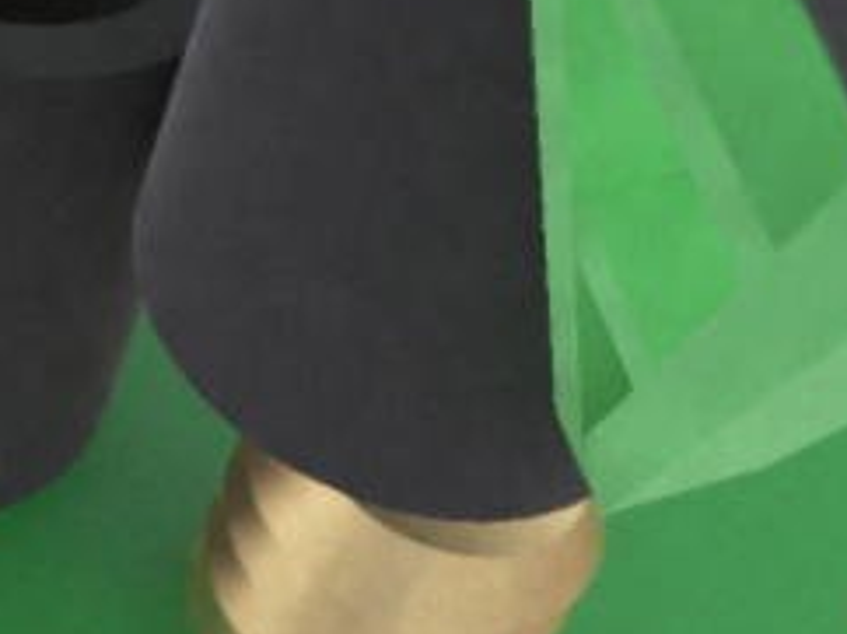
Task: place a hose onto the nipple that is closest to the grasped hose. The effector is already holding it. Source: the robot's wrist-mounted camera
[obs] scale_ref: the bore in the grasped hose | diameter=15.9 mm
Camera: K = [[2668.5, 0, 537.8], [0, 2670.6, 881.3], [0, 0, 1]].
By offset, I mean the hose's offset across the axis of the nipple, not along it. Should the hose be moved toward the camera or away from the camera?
away from the camera
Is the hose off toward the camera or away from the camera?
toward the camera
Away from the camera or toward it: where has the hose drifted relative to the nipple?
Toward it
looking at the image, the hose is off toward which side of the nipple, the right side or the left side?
the left side
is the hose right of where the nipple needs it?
no
